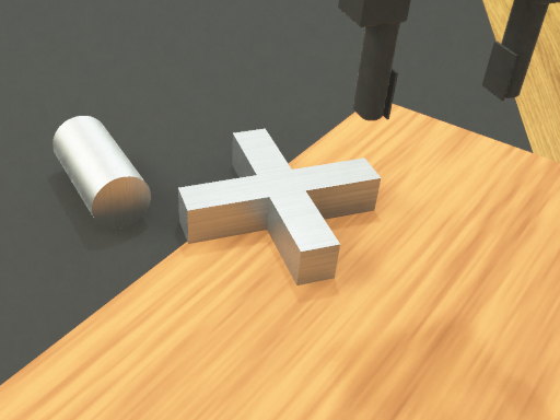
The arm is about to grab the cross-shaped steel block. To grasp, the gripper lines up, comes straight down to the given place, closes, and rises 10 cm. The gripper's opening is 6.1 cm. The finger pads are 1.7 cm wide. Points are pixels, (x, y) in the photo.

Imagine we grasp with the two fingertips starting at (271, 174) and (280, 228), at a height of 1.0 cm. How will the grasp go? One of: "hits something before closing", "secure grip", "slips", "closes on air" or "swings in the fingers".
hits something before closing
